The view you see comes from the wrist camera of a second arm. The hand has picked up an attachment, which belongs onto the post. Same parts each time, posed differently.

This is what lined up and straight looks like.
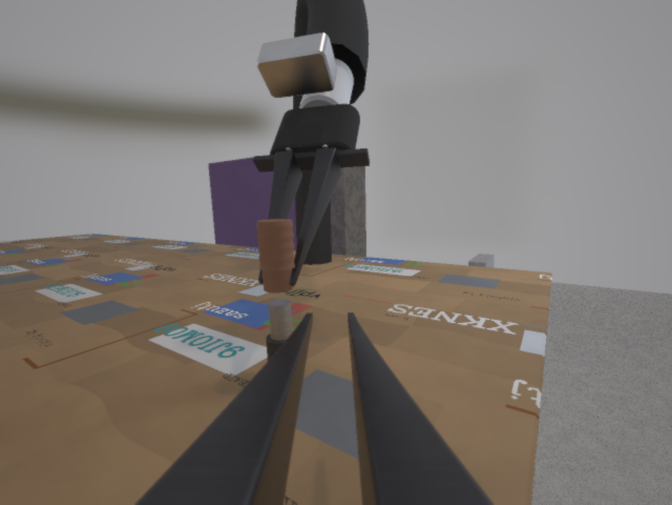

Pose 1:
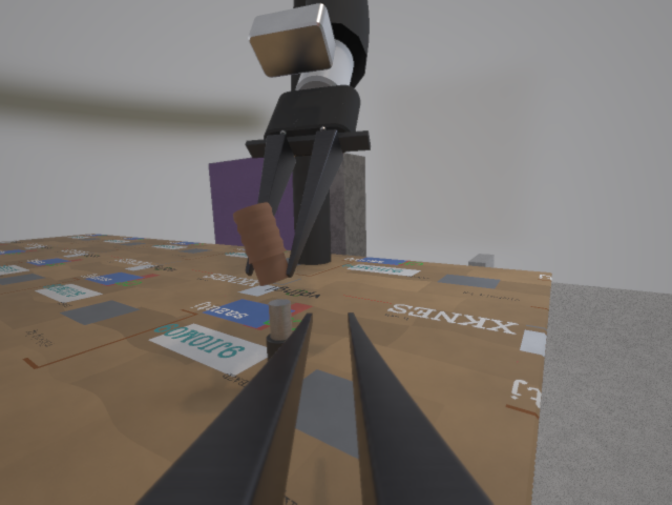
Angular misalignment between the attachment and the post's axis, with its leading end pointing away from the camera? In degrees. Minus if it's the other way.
-9
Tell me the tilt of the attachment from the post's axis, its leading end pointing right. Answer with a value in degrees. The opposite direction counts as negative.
15
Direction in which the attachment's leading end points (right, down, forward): [0.32, 0.95, 0.06]
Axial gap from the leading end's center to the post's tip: 0.0210 m

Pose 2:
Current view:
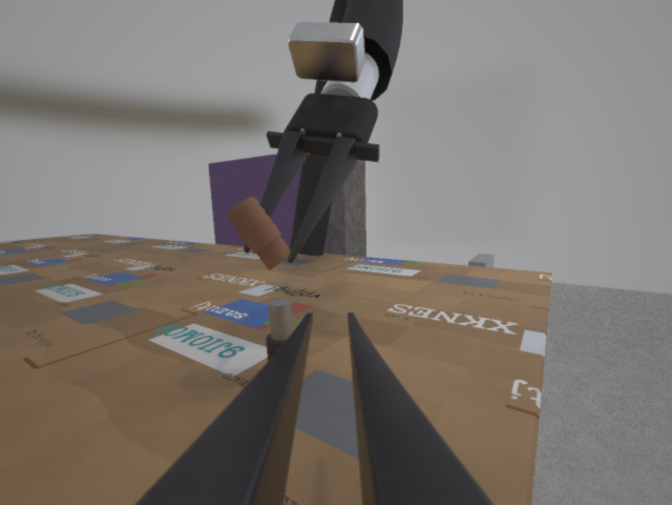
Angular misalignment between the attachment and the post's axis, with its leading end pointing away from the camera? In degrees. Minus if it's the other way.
-9
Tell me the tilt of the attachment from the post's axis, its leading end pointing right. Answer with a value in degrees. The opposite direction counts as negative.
33
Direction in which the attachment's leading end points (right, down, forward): [0.58, 0.81, 0.10]
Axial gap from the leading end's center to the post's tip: 0.0281 m

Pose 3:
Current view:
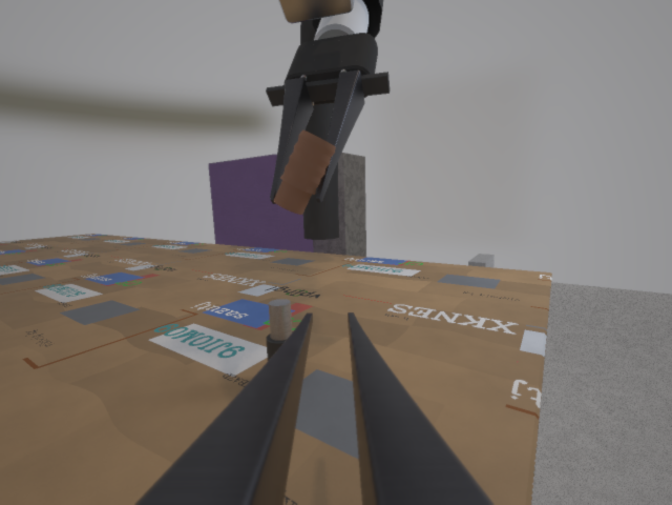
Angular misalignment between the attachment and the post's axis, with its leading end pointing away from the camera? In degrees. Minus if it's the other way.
11
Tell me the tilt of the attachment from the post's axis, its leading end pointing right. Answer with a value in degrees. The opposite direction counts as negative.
-27
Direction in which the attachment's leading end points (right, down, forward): [-0.44, 0.86, 0.24]
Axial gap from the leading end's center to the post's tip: 0.0670 m

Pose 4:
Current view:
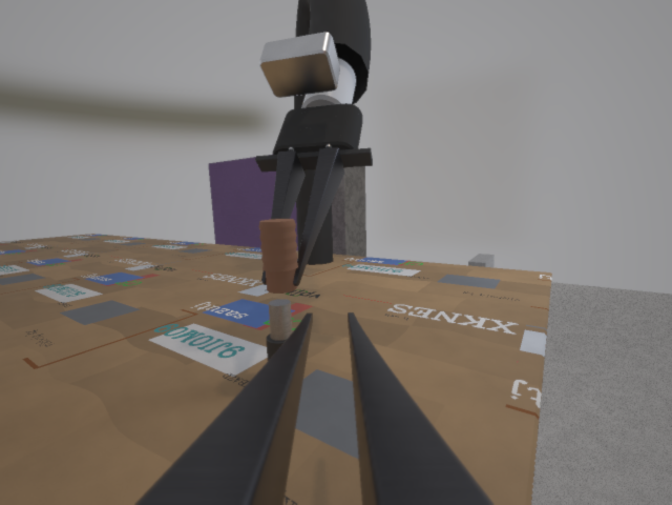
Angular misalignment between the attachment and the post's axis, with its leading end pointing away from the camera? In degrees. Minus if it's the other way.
2
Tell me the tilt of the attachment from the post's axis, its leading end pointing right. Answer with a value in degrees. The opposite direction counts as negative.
1
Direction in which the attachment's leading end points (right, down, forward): [0.04, 0.98, 0.19]
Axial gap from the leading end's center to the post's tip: 0.0100 m

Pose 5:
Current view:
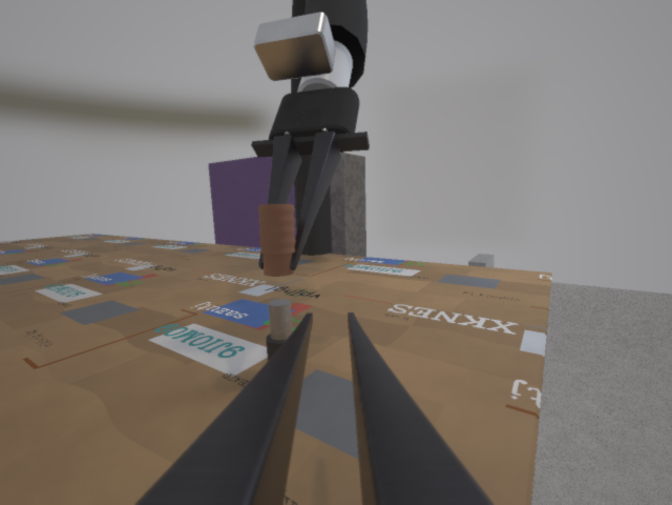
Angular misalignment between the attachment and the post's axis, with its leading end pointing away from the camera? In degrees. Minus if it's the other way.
-3
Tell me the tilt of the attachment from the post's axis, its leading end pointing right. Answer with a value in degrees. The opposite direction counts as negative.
-1
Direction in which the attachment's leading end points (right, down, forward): [0.02, 0.99, 0.11]
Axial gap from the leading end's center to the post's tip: 0.0204 m

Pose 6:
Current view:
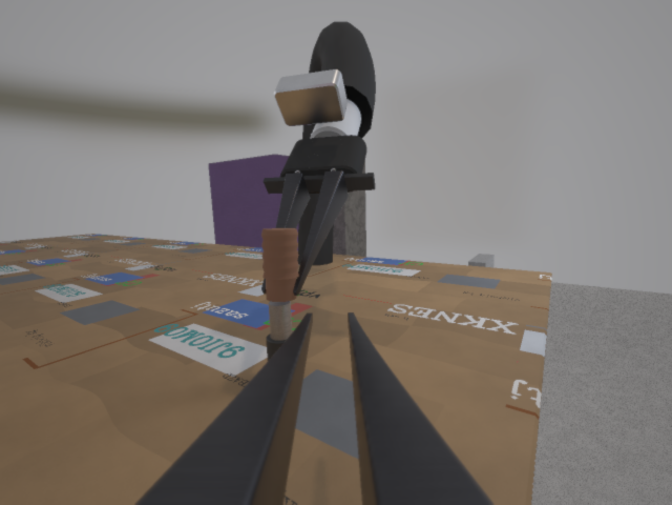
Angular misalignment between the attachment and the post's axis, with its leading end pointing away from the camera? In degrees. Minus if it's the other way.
-3
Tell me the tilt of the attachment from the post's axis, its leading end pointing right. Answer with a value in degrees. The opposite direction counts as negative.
-2
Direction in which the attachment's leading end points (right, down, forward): [0.01, 0.99, 0.11]
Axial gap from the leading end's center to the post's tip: 0.0041 m

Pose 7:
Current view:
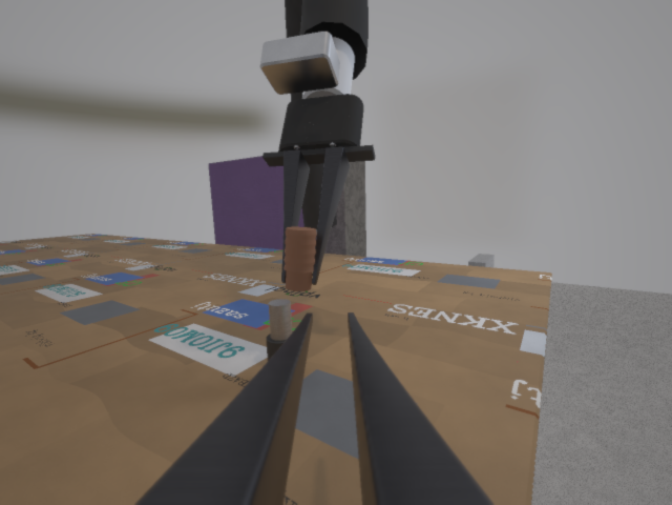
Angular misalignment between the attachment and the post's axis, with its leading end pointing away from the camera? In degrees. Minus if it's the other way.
2
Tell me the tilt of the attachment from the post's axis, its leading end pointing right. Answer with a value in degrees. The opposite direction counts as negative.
-5
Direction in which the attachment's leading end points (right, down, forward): [-0.07, 0.98, 0.18]
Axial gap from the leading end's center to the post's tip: 0.0011 m
